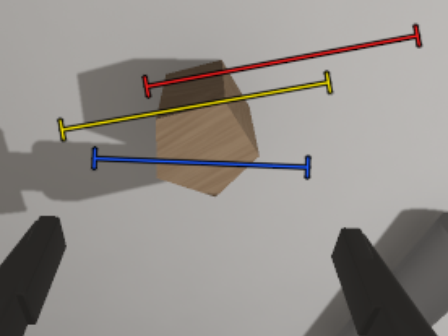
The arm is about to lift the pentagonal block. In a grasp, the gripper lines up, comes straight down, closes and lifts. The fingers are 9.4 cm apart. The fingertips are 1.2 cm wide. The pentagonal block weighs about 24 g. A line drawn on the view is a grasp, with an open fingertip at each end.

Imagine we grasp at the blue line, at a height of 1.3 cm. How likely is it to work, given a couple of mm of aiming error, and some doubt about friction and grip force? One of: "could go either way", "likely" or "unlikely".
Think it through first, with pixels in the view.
Open fingertips: (94, 158) and (307, 167)
Way in: clear.
The fingers overlap it by 2.8 cm from their tips.
They only catch its edge, so the first finger pushes it aside.
Answer: unlikely
